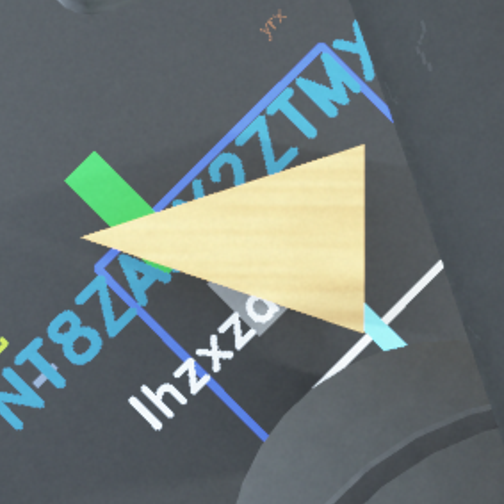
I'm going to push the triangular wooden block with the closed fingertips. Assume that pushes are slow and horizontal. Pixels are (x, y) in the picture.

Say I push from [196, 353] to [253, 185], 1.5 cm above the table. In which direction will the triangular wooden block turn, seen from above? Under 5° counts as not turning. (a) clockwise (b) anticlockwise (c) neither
a

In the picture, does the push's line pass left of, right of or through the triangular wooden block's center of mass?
Left of it

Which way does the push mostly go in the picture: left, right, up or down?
up
